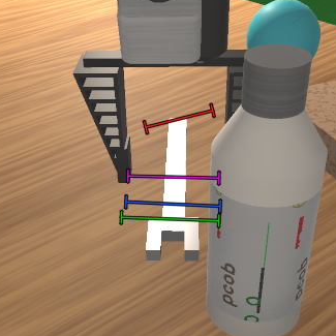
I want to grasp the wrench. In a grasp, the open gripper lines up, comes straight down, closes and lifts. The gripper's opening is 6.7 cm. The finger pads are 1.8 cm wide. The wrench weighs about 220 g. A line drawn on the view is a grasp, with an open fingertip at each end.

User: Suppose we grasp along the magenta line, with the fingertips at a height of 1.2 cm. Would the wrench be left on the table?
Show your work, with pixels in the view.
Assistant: Open fingertips: (127, 175) and (218, 178)
Way in: clear.
Between the pads: nothing. They close 0.3 cm short of it.
Answer: Yes
